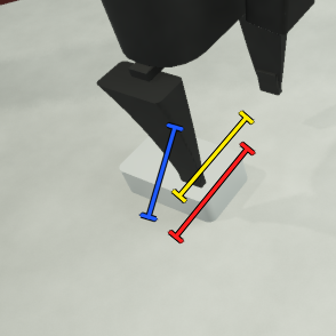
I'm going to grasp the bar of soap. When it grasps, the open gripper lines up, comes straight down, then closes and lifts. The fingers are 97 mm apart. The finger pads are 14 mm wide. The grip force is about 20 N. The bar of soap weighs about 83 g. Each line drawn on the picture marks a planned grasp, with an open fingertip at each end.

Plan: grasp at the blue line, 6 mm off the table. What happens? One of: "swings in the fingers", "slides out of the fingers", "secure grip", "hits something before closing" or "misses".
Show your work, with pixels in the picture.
Open fingertips: (148, 217) and (174, 127)
Way in: clear.
The fingers overlap it by 18 mm from their tips.
Width at the pads: 61 mm
Once gripped, the pads press on it about 15° from head-on.
Weight: about 83 g
Center of mass: (184, 172), 24 mm horizontally from the middle of where it's gripped
The pads can hold that.
Answer: secure grip
